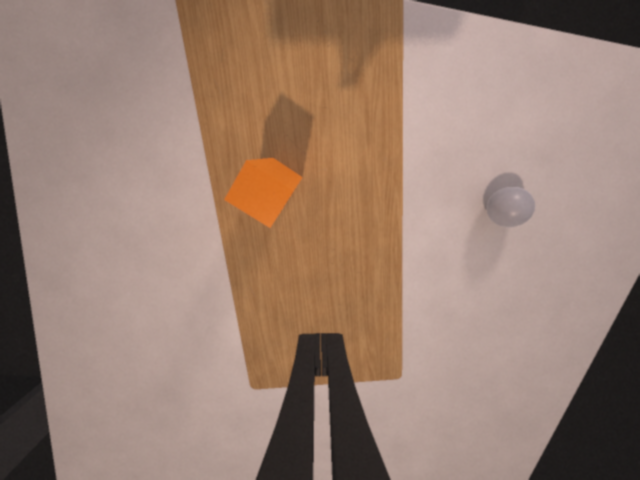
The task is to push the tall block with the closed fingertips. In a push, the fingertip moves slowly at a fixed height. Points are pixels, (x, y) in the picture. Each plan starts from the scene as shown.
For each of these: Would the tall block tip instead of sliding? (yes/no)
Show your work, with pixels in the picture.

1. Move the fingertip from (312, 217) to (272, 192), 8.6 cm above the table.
Center of mass: (271, 186)
The push is 8.6 cm up, and the edge of the base is 1.9 cm past the center of mass.
Tipping takes table friction over about 0.2, and most tables have more.
Answer: yes

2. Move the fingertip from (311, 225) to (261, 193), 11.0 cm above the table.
Center of mass: (271, 186)
The push is 11.0 cm up, and the edge of the base is 1.9 cm past the center of mass.
Tipping takes table friction over about 0.2, and most tables have more.
Answer: yes
